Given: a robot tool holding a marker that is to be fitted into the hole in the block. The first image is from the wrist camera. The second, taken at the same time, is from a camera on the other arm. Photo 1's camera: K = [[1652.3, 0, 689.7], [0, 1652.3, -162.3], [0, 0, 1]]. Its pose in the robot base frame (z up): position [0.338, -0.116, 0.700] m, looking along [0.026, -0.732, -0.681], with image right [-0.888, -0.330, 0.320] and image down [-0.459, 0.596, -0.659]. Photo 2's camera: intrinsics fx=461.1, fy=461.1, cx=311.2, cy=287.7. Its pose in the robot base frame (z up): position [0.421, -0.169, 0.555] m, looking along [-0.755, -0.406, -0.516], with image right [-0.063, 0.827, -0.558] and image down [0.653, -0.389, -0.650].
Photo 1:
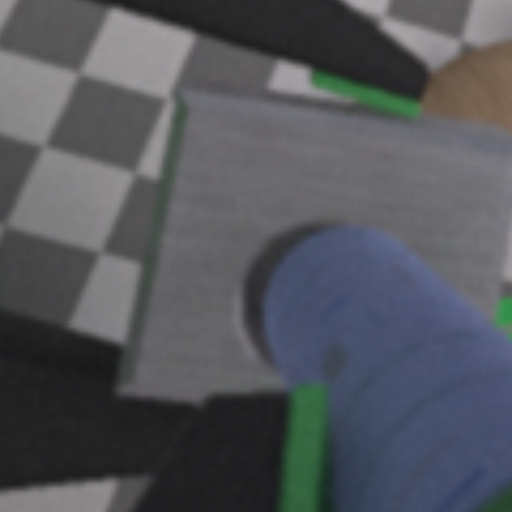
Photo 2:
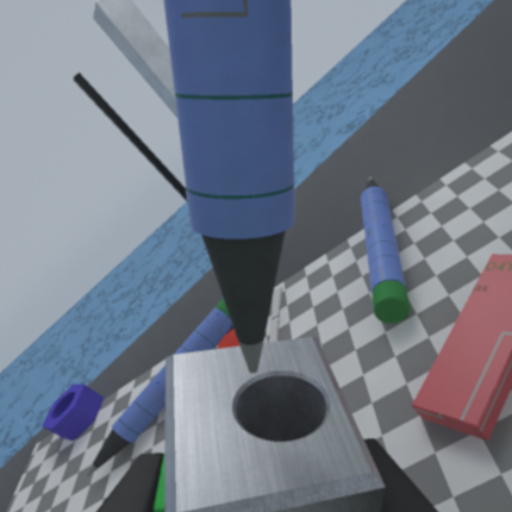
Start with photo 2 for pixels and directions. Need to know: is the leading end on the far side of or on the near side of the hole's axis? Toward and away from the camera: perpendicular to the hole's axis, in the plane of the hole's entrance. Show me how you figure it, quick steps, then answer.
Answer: Leading end at (253, 370), hole at (281, 403)
Gap along the axis ≈ 11.8 mm
Pushed straight in, it lands at (254, 412)
Its miss has a component of 7.9 px to the near side
Scale that way ≈ 3.29 px/mm
Offset = 7.9 / 3.29 = 2.4 mm
Answer: Near side

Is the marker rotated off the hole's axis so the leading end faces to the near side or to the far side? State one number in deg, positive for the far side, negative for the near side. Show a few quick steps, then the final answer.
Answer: Leading end at (253, 370)
50 mm back along its center line: (236, 113)
If it were straight, that would be at (245, 117)
The difference has a component of 5.6 px to the far side
At about 1.26 px/mm, that's 5.6 / 1.26 = 4.4 mm
Its back end leans asin(4.4 / 50) = 5° that way, so its leading end points to the near side
Answer: -5

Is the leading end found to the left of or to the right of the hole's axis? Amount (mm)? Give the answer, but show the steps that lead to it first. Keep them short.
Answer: Leading end at (253, 370), hole at (281, 403)
Gap along the axis ≈ 11.8 mm
Pushed straight in, it lands at (254, 412)
Its miss has a component of 27.1 px left
Scale that way ≈ 4.51 px/mm
Offset = 27.1 / 4.51 = 6.0 mm
Answer: Left, 6.0 mm

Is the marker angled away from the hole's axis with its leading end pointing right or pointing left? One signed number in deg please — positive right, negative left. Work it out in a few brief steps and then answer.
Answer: Leading end at (253, 370)
50 mm back along its center line: (236, 113)
If it were straight, that would be at (245, 117)
The difference has a component of 10.3 px left
At about 6.49 px/mm, that's 10.3 / 6.49 = 1.6 mm
Its back end leans asin(1.6 / 50) = 2° that way, so its leading end points right
Answer: +2
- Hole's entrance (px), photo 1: (317, 302)
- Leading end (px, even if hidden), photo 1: (317, 267)
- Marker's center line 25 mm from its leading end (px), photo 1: (340, 298)
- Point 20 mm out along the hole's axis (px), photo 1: (319, 329)
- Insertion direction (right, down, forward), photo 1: [-0.23, 0.10, 0.97]
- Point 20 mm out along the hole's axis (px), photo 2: (282, 331)
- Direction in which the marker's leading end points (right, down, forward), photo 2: [0.00, 0.90, 0.43]
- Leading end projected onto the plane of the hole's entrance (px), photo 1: (317, 254)
